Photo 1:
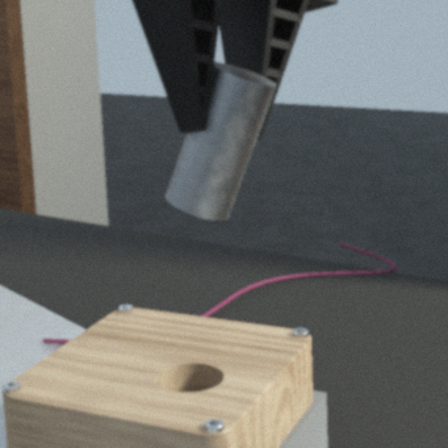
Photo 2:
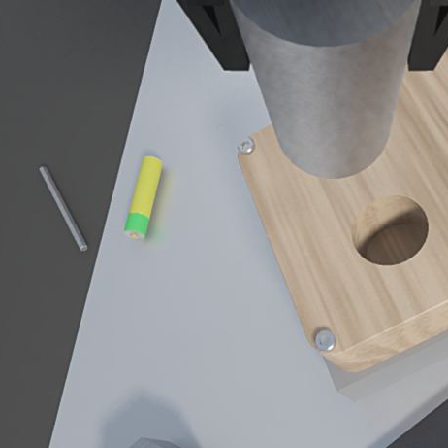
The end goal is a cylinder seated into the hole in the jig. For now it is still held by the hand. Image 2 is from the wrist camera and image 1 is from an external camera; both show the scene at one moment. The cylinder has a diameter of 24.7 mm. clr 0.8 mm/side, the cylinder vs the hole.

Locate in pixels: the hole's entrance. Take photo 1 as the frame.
(190, 377)
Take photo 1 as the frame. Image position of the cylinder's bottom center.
(197, 206)
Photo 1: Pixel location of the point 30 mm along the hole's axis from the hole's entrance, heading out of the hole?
(187, 304)
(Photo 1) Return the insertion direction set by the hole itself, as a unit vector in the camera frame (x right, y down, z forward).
[0.05, 0.98, 0.18]
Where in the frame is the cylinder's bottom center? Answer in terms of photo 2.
(332, 122)
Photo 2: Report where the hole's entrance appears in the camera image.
(389, 229)
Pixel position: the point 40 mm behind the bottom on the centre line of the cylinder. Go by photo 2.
(327, 10)
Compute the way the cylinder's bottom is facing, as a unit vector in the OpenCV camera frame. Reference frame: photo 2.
[0.00, 0.13, 0.99]
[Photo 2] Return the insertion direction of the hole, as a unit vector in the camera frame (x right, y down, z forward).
[0.25, 0.38, 0.89]
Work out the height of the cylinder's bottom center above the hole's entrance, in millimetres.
70.2 mm
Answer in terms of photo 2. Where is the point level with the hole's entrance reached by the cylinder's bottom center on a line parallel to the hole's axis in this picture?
(390, 252)
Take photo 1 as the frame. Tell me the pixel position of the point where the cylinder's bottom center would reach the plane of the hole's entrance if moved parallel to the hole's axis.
(205, 383)
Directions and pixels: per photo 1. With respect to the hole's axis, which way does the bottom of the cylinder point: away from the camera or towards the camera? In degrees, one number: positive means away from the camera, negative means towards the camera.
3
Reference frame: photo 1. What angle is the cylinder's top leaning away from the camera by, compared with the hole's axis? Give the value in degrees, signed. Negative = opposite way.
-3
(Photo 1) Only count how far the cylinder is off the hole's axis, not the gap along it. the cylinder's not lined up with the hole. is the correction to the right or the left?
to the left
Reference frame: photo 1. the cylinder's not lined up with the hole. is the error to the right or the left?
to the right
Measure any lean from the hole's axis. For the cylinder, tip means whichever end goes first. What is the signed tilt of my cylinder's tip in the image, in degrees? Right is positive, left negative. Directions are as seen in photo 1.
-21°
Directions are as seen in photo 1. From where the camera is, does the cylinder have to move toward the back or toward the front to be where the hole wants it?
back
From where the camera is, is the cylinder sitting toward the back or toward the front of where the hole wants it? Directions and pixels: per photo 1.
front
